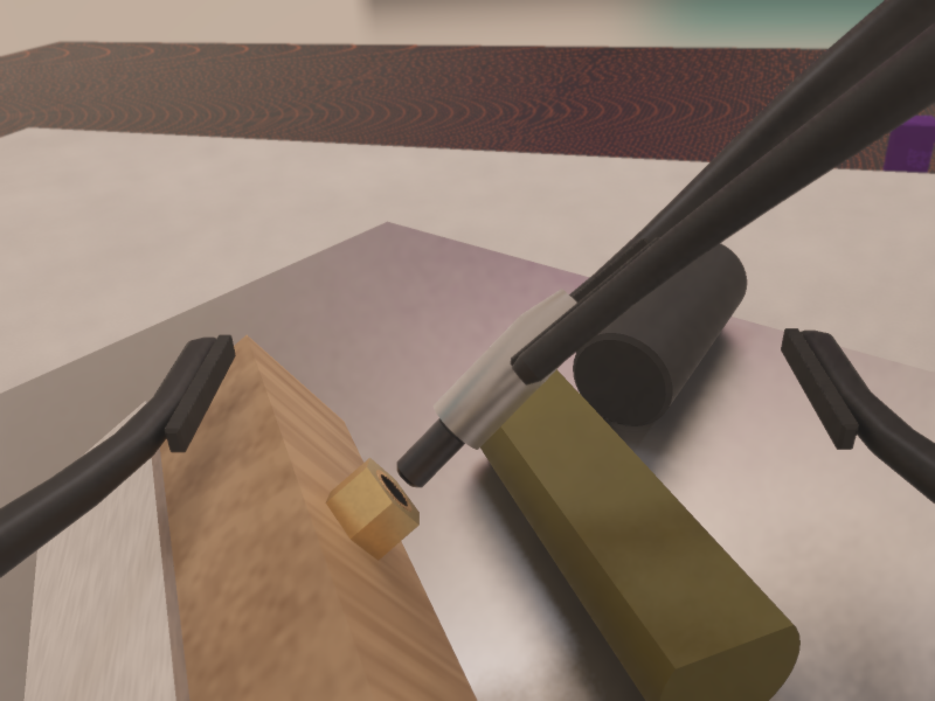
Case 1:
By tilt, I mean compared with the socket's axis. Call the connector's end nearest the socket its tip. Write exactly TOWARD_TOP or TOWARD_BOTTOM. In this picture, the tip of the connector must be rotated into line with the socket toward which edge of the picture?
TOWARD_TOP
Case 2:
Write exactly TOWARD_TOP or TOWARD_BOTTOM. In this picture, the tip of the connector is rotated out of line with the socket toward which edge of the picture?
TOWARD_BOTTOM
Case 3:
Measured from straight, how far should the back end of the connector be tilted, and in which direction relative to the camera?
6°, away from the camera
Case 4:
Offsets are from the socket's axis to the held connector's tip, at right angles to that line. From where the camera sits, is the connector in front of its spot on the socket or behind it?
behind
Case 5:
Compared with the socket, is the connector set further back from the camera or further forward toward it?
Further back
